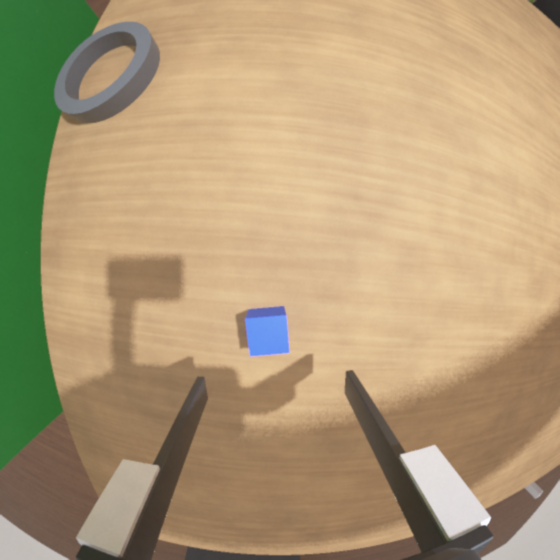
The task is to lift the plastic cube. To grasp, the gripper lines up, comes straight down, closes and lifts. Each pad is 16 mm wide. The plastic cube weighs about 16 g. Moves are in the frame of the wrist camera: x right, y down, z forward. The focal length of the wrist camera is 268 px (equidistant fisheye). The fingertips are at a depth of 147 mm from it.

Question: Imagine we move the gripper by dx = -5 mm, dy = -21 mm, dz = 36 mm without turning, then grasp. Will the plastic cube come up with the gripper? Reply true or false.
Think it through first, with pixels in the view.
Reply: Open fingertips: (211, 340) and (327, 336)
Their height above the table: 14 mm
Way in: clear.
The fingers overlap it by 12 mm from their tips.
Width at the pads: 26 mm
Once gripped, the pads press on it head-on.
Weight: about 16 g
Center of mass: (267, 330), 8 mm horizontally from the middle of where it's gripped
The pads can hold that.
Answer: true

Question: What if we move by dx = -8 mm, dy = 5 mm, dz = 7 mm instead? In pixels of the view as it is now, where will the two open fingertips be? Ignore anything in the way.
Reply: (197, 390) and (328, 386)

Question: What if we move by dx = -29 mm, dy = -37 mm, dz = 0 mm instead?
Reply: (157, 325) and (296, 322)
